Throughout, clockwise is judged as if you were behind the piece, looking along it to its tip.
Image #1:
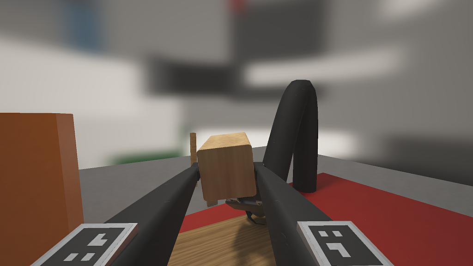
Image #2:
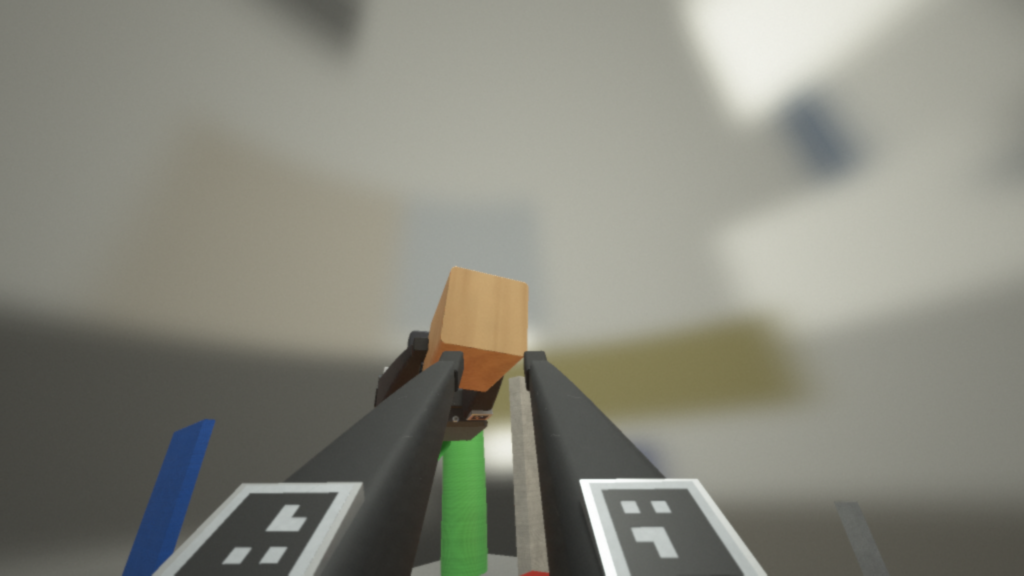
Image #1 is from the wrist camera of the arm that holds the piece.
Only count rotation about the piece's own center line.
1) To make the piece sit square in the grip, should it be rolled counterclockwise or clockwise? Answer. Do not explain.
Clockwise
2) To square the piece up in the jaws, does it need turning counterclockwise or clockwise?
Clockwise
